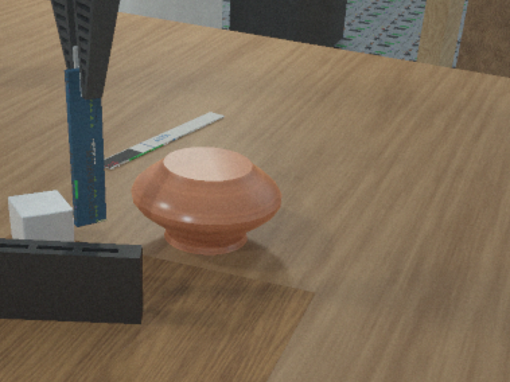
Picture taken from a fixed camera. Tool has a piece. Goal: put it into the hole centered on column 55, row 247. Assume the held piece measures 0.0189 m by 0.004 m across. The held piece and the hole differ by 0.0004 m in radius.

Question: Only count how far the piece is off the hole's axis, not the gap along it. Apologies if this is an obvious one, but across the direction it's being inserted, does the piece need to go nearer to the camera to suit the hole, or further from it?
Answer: nearer

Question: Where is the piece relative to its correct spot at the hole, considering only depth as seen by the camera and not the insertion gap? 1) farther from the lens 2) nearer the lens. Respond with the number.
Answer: 1

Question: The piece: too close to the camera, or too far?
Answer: Too far

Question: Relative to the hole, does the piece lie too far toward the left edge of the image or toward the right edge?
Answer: It lies too far toward the right edge.

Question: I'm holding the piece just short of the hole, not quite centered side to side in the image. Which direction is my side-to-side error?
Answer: Rightward.

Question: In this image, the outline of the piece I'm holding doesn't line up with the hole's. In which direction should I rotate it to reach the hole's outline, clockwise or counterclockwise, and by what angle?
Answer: Clockwise, 35°.

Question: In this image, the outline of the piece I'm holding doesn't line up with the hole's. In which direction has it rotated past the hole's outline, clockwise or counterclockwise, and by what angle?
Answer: Counterclockwise, 35°.

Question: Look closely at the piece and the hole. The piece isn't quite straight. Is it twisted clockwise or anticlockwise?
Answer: anticlockwise
